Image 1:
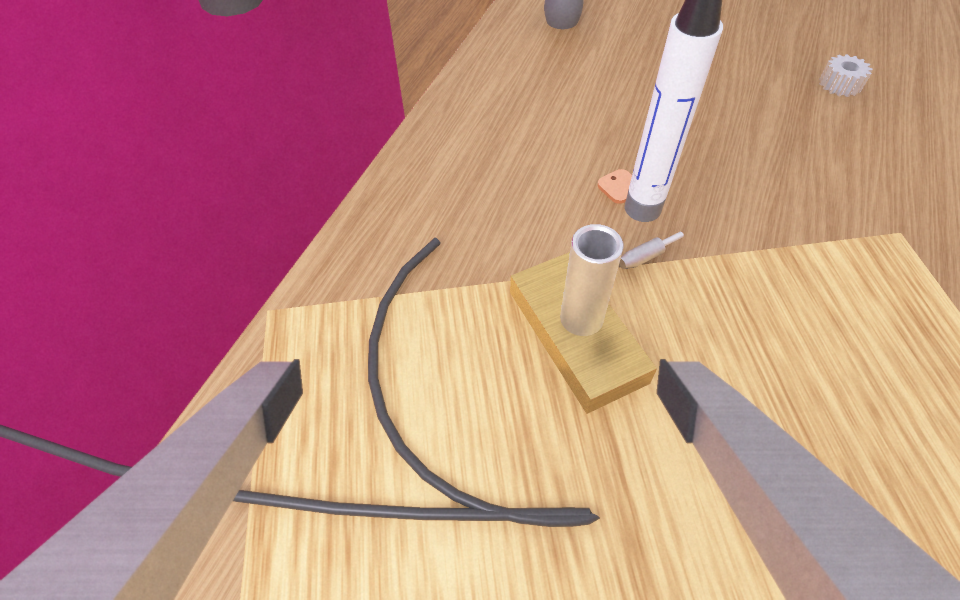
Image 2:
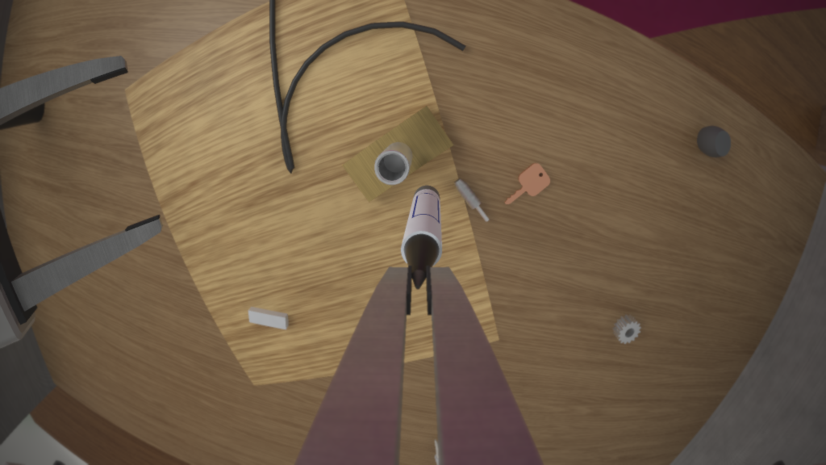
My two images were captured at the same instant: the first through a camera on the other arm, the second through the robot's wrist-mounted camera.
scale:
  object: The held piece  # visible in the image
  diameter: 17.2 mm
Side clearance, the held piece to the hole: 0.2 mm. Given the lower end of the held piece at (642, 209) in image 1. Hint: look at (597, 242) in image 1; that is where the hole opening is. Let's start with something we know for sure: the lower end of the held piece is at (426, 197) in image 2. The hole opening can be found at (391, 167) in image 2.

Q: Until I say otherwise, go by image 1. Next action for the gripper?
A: Move the held piece 16.1 mm left and 26.0 mm closer to the camera. Then slide it straight in.
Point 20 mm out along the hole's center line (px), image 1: (604, 212)
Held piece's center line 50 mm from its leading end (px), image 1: (667, 125)
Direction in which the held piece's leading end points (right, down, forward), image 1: [0.03, 0.56, 0.83]
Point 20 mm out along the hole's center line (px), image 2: (388, 173)
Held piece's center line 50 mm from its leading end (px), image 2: (424, 220)
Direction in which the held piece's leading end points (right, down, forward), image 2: [0.05, -0.32, 0.95]
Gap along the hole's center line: 0.4 mm
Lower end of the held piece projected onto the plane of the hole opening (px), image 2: (426, 197)
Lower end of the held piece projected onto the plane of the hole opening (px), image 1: (642, 210)
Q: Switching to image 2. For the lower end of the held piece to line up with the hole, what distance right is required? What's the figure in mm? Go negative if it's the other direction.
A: -23.2
